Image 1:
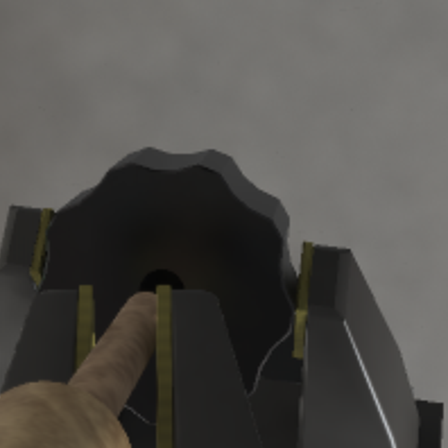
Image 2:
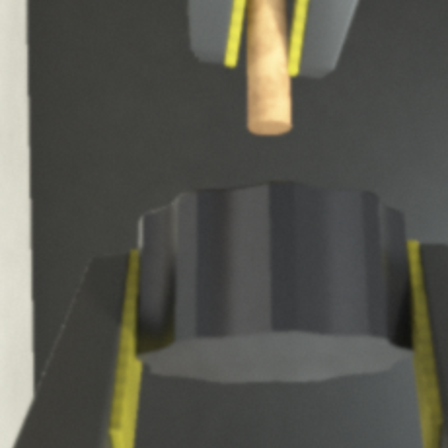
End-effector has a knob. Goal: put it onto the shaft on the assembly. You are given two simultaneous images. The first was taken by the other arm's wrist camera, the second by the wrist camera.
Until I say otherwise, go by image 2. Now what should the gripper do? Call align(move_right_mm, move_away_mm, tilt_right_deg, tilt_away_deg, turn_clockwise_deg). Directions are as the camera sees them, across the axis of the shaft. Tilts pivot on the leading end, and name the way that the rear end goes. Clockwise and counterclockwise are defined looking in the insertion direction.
align(0.0, 0.1, 0, 0, 0)
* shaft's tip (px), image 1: [146, 315]
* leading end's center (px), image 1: [162, 292]
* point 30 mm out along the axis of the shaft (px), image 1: [181, 260]
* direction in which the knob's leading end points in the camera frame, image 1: [-0.14, -0.02, -0.99]
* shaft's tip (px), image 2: [269, 127]
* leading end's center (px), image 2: [272, 221]
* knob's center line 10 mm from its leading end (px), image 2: [274, 308]
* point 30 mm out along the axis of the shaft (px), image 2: [276, 384]
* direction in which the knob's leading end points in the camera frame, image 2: [-0.03, -0.88, 0.47]
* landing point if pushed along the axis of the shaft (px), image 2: [269, 127]
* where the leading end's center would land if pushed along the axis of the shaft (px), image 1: [146, 316]
